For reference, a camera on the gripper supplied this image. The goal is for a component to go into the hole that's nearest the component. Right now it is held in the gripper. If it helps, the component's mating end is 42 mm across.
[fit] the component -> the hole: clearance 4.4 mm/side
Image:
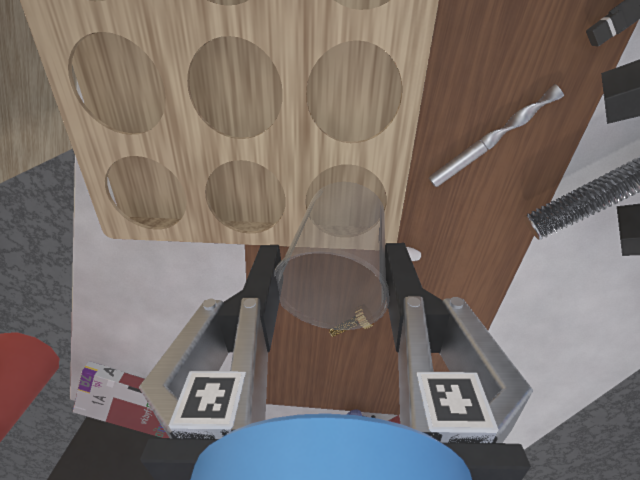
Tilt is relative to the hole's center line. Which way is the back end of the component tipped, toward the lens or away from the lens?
Away from the lens

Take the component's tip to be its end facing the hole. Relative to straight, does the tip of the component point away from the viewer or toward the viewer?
toward

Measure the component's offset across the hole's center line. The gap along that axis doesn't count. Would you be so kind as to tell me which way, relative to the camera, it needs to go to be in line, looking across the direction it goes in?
Away from the camera

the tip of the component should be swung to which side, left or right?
left

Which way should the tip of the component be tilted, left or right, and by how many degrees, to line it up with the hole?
Left, 10 degrees

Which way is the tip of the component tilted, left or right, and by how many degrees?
Right, 10 degrees
